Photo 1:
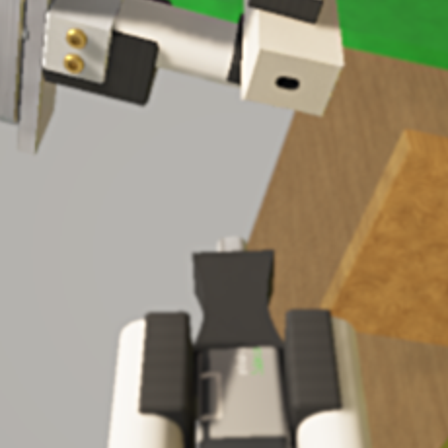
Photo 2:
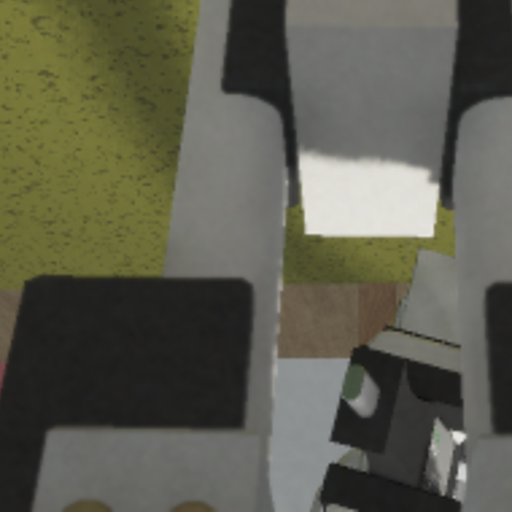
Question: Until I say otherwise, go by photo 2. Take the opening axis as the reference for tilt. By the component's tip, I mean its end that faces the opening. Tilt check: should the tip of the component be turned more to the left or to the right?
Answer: right
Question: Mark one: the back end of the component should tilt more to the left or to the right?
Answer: left
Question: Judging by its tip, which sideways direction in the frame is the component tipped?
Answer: Left
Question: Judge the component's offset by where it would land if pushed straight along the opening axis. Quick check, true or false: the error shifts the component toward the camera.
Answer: True
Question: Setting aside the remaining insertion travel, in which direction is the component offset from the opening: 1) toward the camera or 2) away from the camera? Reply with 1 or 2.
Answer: 1
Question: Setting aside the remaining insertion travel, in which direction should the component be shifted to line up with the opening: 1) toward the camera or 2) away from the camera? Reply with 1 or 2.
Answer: 2
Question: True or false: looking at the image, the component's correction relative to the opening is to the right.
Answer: True
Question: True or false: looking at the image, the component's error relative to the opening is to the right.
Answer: False
